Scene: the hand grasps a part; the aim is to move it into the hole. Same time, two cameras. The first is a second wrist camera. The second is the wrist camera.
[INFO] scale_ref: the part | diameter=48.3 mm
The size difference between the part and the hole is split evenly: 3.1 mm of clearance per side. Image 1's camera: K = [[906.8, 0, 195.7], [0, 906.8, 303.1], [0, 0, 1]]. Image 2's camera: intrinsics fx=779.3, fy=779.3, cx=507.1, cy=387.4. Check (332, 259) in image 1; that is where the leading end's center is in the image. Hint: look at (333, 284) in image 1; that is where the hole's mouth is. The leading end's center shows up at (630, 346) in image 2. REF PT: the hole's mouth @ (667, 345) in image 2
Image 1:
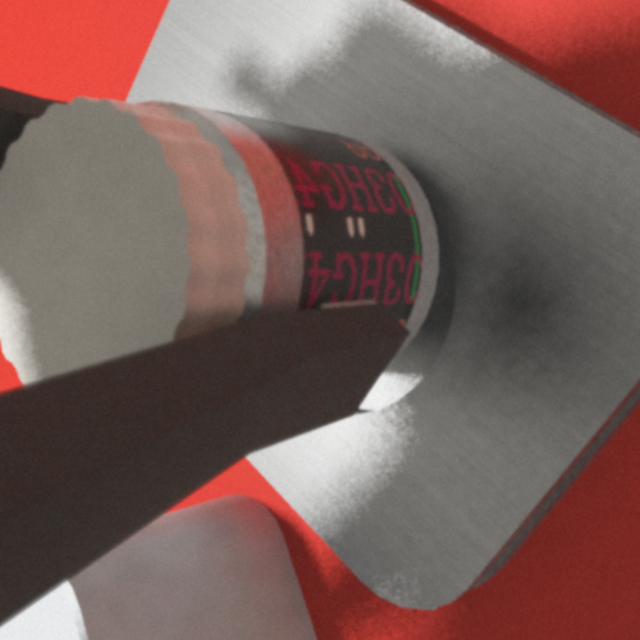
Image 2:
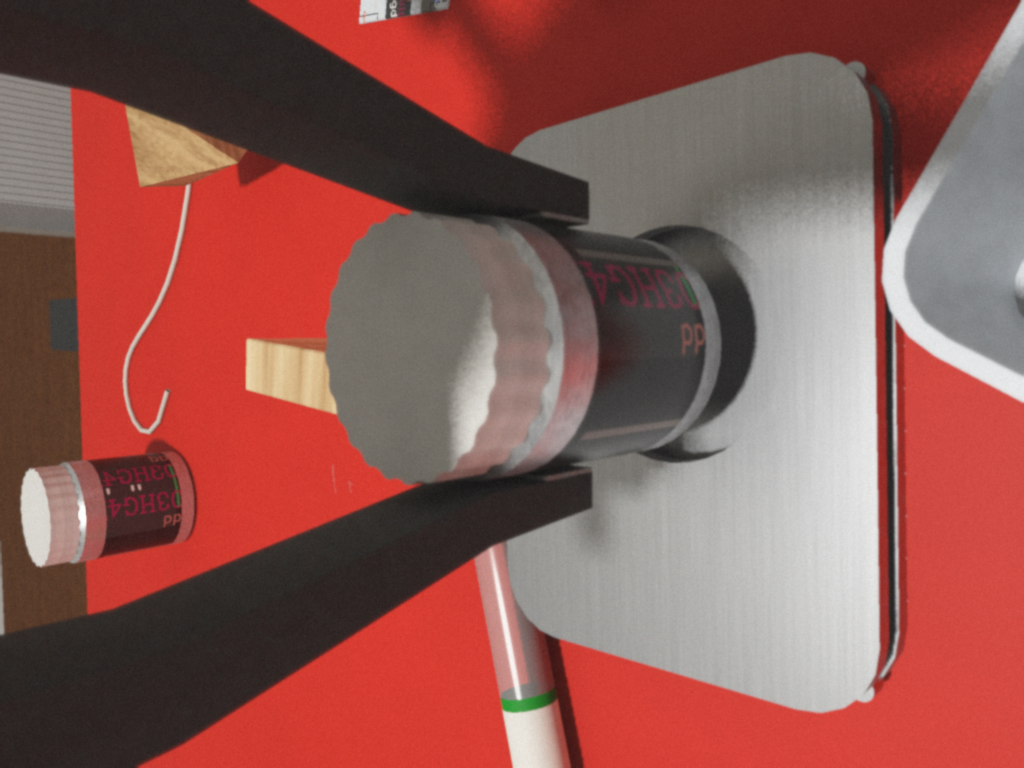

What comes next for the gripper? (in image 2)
Move the part 6.3 mm towards the camera. Then guide it straight in.
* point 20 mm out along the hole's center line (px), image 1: (274, 285)
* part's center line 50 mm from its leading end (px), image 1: (154, 257)
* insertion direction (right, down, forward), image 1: [0.67, -0.03, 0.74]
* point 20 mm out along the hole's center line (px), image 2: (616, 345)
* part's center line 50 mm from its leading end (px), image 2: (471, 348)
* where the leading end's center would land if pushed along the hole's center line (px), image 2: (644, 345)
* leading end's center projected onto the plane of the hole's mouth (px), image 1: (348, 259)
